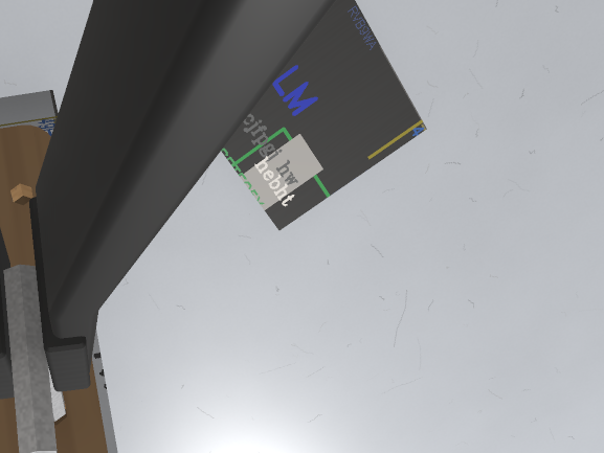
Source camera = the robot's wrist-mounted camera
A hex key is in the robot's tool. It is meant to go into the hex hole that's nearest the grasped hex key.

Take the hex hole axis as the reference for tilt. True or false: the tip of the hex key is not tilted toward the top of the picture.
True
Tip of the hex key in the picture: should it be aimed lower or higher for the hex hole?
higher
